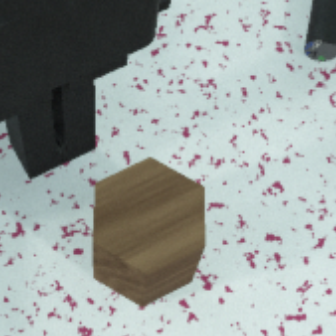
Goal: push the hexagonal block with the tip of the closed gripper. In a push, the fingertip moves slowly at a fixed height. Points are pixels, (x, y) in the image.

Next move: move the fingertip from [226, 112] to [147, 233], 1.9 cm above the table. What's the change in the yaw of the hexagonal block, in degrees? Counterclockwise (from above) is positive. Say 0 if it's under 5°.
0

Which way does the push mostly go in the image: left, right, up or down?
down
